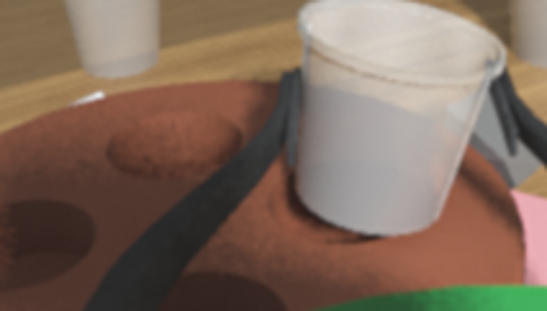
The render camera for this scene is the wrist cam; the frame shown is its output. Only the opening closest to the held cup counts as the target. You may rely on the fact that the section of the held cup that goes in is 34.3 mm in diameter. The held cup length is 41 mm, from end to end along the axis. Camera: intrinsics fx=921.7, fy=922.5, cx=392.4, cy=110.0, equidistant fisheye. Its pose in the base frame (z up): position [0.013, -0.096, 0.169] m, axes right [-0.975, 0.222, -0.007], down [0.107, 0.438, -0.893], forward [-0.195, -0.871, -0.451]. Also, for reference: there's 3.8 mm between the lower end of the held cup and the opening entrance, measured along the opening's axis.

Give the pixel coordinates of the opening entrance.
(346, 199)
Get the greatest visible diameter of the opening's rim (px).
157 px
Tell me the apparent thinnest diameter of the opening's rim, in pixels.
84 px
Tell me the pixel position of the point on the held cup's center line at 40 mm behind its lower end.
(402, 34)
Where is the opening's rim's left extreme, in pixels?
(267, 201)
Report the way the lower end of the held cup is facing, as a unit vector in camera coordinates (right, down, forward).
[-0.19, 0.89, 0.41]
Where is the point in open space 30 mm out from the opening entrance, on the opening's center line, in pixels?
(342, 85)
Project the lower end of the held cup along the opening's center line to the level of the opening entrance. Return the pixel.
(369, 207)
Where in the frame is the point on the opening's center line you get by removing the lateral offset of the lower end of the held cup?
(345, 185)
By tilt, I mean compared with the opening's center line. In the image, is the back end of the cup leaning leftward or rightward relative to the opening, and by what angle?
Rightward, 11°
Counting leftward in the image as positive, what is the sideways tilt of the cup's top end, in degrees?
-11°
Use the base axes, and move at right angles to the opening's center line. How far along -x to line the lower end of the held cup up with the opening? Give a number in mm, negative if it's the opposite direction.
-4.7
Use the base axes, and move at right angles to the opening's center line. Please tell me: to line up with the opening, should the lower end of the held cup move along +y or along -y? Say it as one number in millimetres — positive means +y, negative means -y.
-4.9
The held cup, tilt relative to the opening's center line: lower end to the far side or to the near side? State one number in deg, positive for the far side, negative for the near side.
-2
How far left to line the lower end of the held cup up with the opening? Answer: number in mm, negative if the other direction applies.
5.5
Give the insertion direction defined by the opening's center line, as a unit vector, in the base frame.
[0.00, 0.00, -1.00]
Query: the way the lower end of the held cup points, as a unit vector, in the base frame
[0.20, -0.01, -0.98]
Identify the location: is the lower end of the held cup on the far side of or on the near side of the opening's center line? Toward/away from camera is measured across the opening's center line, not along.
near side
